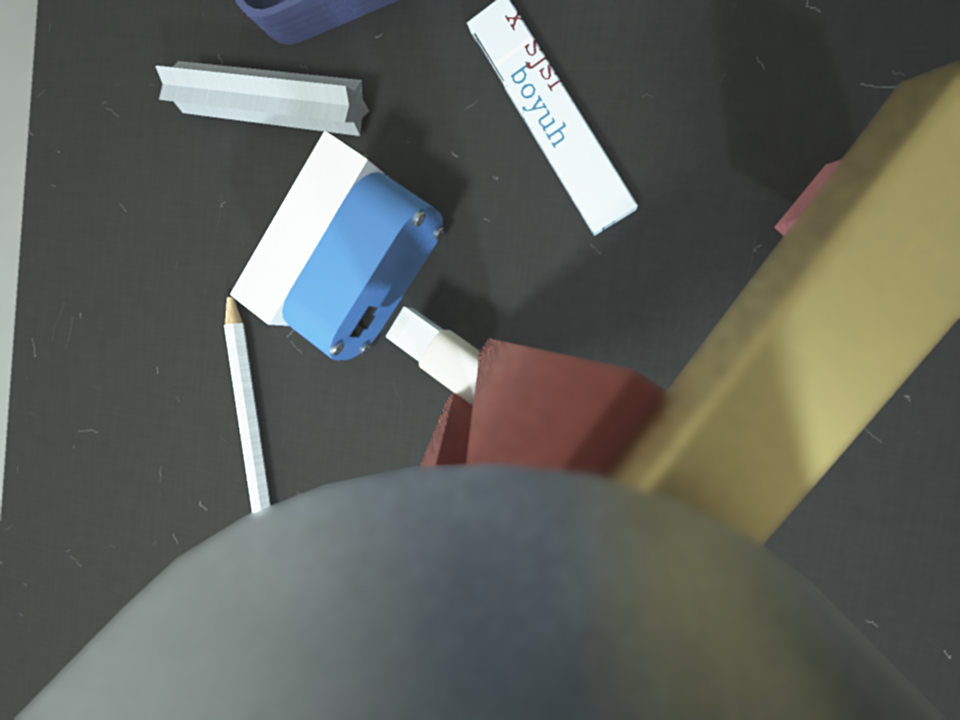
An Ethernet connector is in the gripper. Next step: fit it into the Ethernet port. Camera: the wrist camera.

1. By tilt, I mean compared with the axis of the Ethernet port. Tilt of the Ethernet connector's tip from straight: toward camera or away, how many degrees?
Away, 2°
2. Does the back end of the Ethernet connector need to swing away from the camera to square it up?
Yes
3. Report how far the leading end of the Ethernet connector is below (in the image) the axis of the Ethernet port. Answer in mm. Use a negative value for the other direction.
-7
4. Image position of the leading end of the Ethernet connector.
[399, 321]
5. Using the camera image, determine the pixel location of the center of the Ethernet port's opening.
[363, 322]
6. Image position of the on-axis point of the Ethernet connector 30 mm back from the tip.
[471, 374]
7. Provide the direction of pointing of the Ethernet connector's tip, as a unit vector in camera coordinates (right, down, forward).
[-0.79, -0.57, 0.21]
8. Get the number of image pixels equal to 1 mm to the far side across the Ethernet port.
1.2
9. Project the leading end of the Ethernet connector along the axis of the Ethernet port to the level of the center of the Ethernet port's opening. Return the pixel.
[375, 304]
